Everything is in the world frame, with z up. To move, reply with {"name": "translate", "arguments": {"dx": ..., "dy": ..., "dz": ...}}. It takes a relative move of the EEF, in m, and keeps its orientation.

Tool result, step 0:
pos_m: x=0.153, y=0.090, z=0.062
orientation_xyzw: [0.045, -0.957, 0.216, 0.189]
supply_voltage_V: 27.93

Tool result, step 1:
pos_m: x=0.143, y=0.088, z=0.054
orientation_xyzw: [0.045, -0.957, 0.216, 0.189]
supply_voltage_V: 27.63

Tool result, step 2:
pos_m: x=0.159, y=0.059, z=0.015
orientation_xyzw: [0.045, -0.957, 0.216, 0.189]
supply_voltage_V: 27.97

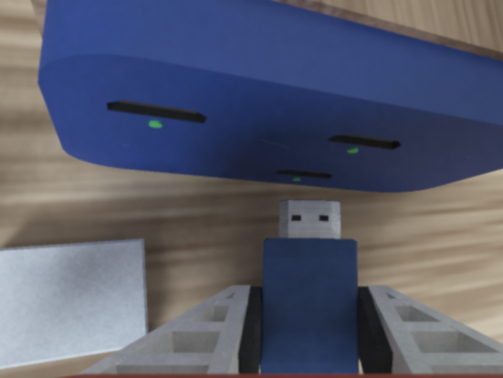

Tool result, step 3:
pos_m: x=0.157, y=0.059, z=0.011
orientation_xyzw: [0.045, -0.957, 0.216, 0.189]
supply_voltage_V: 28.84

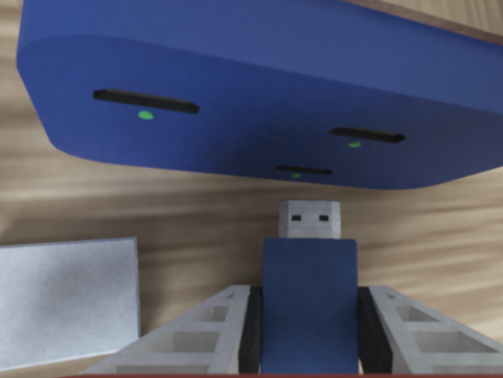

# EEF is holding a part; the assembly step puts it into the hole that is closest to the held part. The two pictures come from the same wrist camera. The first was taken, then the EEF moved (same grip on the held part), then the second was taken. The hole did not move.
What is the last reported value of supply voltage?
28.84 V

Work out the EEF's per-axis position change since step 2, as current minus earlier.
x=-0.002, y=0.000, z=-0.004
